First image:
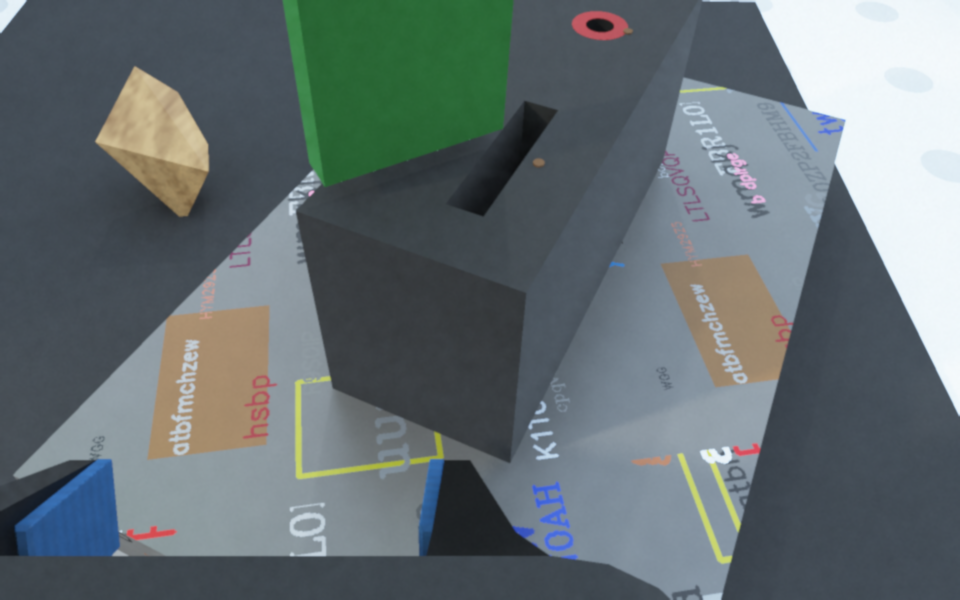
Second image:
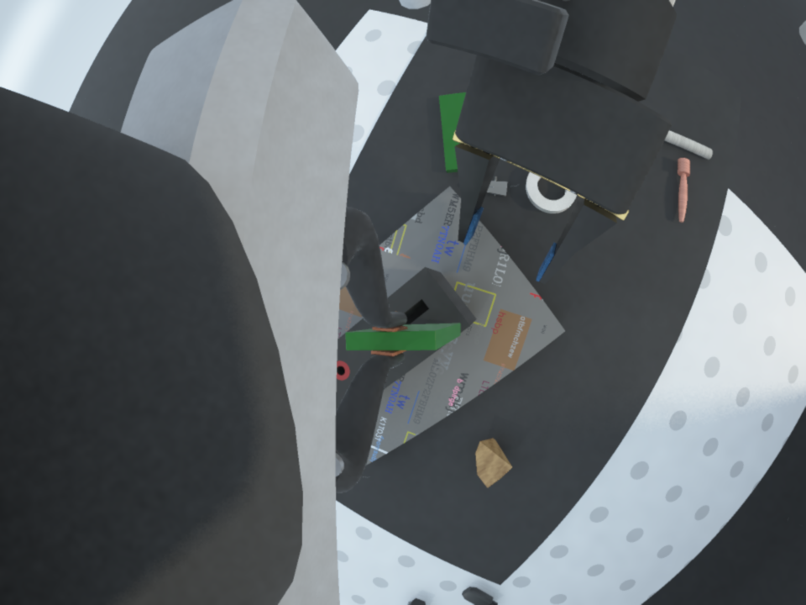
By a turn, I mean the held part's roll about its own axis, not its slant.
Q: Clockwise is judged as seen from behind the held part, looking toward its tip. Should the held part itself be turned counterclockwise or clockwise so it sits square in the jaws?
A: Clockwise
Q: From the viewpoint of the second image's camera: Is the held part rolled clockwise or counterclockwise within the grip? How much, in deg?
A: 5 degrees counterclockwise
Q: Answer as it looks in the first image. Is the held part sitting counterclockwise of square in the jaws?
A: Yes
